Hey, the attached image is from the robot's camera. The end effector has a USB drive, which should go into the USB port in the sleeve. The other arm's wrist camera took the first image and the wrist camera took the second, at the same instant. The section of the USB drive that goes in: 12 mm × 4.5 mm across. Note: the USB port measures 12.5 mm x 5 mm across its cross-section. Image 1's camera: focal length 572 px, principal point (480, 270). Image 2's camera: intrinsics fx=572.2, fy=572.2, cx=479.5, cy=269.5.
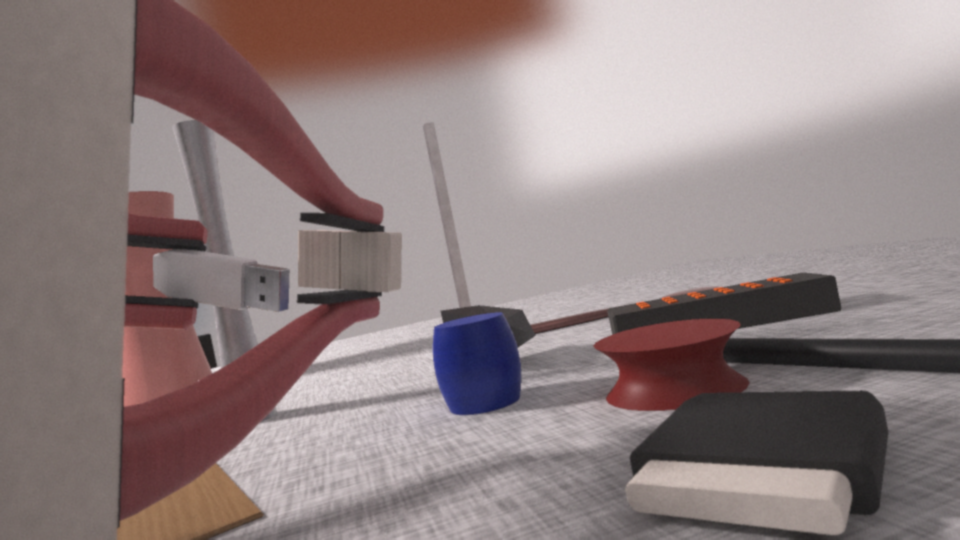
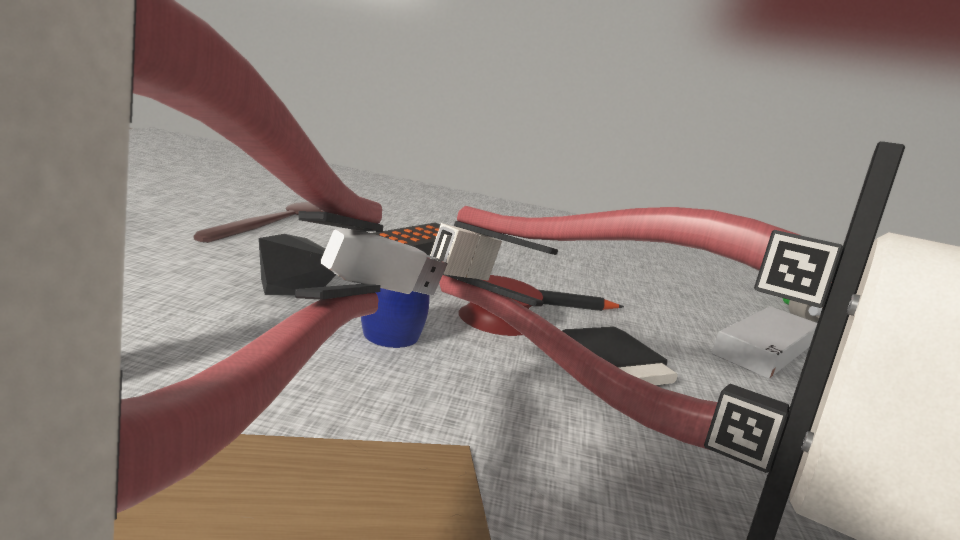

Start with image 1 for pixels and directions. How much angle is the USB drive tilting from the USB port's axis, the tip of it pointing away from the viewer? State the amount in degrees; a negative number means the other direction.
-2
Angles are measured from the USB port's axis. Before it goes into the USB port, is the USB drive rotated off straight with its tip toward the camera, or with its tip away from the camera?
It's rotated with its tip toward the camera.
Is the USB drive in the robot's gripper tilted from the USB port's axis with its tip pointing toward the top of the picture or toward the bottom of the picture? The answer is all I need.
Down
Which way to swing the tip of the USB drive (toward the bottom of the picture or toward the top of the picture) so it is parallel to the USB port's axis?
Up
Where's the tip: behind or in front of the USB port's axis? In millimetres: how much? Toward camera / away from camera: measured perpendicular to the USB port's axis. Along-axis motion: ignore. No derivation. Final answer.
In front, 3.8 mm
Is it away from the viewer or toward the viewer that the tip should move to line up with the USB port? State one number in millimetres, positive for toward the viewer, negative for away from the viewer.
-3.8
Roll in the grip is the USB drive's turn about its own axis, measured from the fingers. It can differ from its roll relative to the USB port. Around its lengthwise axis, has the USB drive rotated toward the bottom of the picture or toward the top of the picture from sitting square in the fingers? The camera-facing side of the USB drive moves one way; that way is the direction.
Down
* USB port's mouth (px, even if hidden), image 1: (305, 257)
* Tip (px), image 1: (284, 290)
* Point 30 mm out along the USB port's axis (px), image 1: (216, 253)
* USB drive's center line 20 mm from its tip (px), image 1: (226, 281)
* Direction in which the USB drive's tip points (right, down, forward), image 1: [0.95, 0.13, -0.29]
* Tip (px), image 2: (436, 277)
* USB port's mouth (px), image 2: (441, 248)
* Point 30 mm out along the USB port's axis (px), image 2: (379, 235)
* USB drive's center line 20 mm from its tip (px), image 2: (394, 266)
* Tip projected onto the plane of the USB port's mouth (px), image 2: (443, 278)
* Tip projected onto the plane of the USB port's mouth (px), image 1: (296, 291)
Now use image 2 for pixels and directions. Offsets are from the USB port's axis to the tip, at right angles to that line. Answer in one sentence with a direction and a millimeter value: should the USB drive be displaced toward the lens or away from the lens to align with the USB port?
It should be displaced 2.8 mm away from the lens.
